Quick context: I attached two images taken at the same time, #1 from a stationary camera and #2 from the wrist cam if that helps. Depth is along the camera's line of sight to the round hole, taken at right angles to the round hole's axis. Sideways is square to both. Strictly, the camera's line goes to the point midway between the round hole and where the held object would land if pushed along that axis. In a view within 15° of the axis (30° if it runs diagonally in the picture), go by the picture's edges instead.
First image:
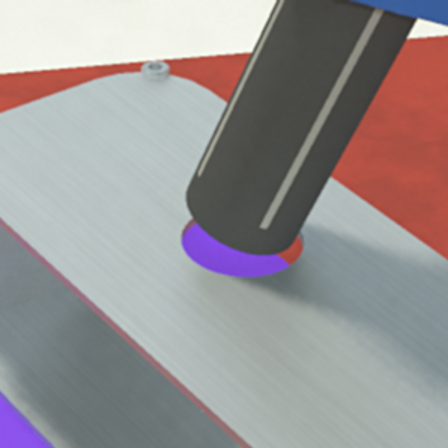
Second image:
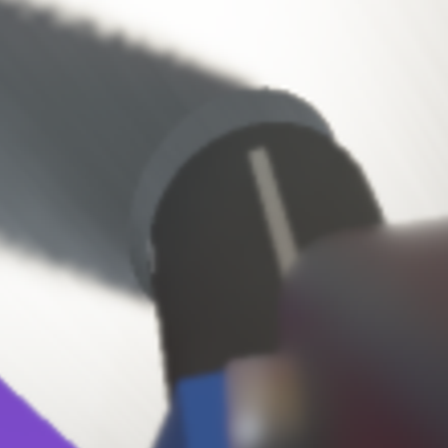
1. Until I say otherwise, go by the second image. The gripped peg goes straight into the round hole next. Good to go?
Not yet. Swing the gripped peg's tail end 11° to the right and 16° further from the camera, pivoting on its tip. Move the gripped peg 1.0 mm nearer to the camera. Then push it straight in.
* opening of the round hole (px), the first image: x=242, y=239
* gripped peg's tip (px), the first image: x=241, y=213
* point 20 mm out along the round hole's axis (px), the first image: x=248, y=147
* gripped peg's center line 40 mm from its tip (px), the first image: x=331, y=37
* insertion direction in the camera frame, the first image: [0.01, 0.73, 0.68]
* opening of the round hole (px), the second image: x=236, y=213
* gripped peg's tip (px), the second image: x=263, y=245
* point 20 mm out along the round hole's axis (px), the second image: x=329, y=307
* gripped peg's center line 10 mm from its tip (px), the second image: x=274, y=290
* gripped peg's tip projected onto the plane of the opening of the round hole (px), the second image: x=240, y=222
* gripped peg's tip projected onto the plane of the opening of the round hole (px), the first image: x=240, y=236
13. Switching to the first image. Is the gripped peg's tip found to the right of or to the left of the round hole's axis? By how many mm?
left, 0.5 mm
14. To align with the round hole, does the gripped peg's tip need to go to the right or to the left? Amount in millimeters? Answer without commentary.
right, 0.5 mm
